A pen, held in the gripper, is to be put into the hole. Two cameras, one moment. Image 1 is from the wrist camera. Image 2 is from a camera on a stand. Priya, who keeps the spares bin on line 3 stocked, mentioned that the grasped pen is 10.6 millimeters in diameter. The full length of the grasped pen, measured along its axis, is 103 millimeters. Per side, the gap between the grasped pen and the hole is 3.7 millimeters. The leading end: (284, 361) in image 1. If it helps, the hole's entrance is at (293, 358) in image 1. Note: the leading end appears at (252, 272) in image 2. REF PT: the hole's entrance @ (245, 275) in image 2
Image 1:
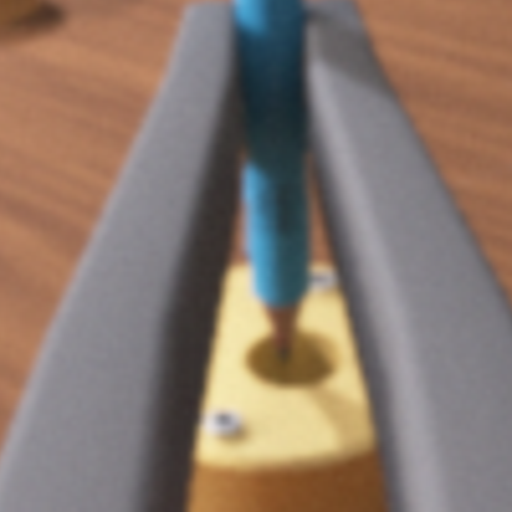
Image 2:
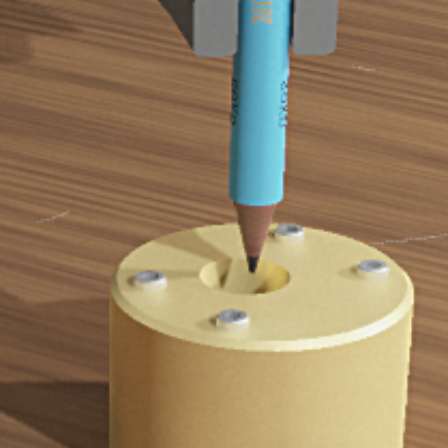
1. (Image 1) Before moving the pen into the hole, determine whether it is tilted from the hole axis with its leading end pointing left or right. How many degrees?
0 degrees
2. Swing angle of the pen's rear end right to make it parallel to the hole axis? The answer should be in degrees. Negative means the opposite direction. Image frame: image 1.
0
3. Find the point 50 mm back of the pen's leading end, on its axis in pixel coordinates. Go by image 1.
(275, 117)
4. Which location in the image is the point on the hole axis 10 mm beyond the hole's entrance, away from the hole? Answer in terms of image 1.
(292, 313)
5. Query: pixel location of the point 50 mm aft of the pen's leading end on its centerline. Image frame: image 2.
(261, 25)
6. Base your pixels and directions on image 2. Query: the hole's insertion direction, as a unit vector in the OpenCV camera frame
[-0.02, 0.86, 0.50]
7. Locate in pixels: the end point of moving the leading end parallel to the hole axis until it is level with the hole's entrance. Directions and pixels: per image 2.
(252, 273)
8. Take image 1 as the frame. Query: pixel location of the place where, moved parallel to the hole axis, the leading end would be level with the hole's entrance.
(284, 362)
